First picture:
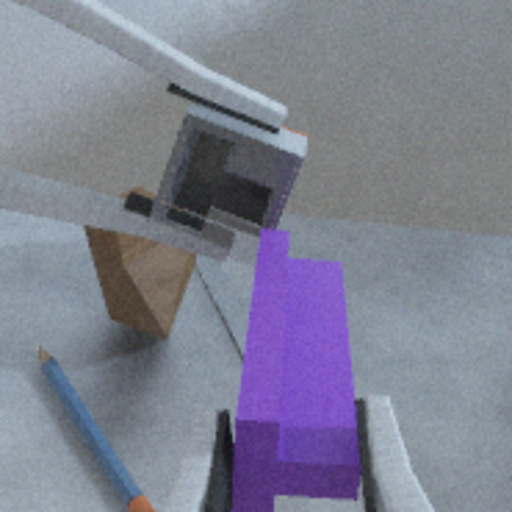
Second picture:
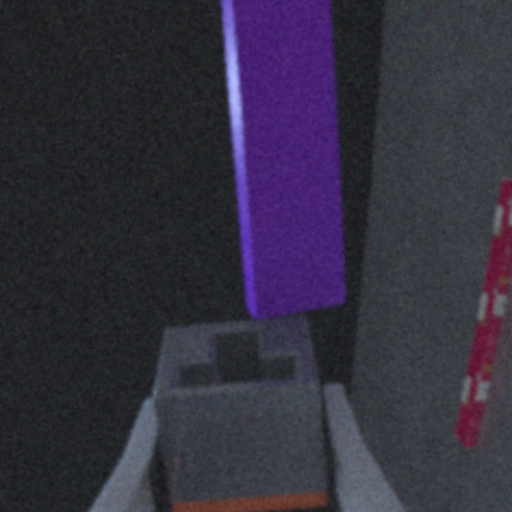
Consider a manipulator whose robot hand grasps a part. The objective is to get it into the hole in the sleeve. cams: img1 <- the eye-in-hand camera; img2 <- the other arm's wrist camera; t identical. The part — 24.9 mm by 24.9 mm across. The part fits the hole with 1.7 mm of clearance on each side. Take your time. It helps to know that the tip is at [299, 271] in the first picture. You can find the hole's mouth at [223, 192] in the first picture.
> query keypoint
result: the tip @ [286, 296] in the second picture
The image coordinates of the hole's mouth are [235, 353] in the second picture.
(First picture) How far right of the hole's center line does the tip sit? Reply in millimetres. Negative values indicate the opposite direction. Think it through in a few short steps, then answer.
Tip at [299, 271], hole at [223, 192]
Gap along the axis ≈ 1.1 mm
Pushed straight in, it lands at [299, 269]
Its miss has a component of 92.8 px right
Scale that way ≈ 3.31 px/mm
Offset = 92.8 / 3.31 = 28.0 mm
=> 28.0

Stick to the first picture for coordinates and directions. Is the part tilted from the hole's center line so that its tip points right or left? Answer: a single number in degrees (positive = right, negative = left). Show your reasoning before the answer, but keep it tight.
Tip at [299, 271]
50 mm back along its center line: [298, 338]
If it were straight, that would be at [292, 333]
The difference has a component of 6.5 px right
At about 3.88 px/mm, that's 6.5 / 3.88 = 1.7 mm
Its rear end leans asin(1.7 / 50) = 2° that way, so its tip points left
=> -2

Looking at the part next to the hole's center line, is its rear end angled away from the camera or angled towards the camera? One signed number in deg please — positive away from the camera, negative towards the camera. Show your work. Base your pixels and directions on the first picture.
If it were straight, the part would be seen about 19° from end-on
It's seen about 20° from end-on
Its rear end leans 20 - 19 = 1° away from the camera, so its tip points towards the camera
=> 1

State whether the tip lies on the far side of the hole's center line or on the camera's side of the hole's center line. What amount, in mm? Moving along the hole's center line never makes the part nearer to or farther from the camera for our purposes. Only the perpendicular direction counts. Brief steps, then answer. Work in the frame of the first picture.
The first picture: tip at [299, 271], hole at [223, 192]
The second picture: tip at [286, 296], hole at [235, 353]
Let g be the gap along the axis, d the offset away from the first picture's camera, and s the offset to the right in the first picture
s ≈ 28.0 mm
In the first picture it looks 12.4 mm out along the axis: 0.27 g + 0.95 d - 0.17 s = 12.4
In the second picture it looks 14.2 mm out along the axis: 0.89 g + 0.03 d + 0.45 s = 14.2
Solving: g = 1.2 mm, d = 17.7 mm
=> Far side, 17.7 mm

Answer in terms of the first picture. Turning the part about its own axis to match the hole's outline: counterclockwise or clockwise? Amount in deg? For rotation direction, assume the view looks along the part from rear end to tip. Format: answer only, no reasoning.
Clockwise, 17 degrees

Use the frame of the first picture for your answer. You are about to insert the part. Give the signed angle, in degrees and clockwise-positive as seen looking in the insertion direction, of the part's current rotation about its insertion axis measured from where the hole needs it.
-17°

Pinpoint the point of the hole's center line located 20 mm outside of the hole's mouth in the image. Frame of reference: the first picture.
[215, 209]

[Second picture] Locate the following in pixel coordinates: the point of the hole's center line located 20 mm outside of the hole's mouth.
[227, 277]

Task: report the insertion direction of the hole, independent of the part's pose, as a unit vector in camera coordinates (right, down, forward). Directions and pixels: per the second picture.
[0.08, 0.93, 0.36]

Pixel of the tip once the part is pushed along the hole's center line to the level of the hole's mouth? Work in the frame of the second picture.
[286, 299]
